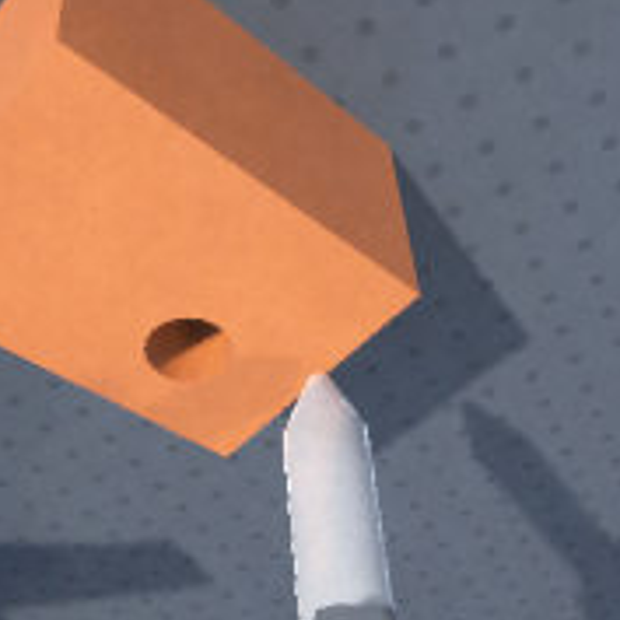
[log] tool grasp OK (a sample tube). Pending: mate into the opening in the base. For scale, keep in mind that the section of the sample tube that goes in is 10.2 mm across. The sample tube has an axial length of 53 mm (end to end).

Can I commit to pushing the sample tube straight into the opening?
Not yet. Shift the sample tube 16 mm left and 1 mm closer to the camera. Then slide it straight in.
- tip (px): [318, 380]
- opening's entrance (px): [189, 351]
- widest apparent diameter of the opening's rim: 89 px
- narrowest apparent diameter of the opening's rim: 64 px
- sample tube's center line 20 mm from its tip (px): [333, 507]
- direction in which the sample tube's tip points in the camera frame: [-0.10, -0.80, 0.59]
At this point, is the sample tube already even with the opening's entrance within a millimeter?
no
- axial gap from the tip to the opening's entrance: 5 mm
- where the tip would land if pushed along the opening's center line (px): [316, 353]
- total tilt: 1°
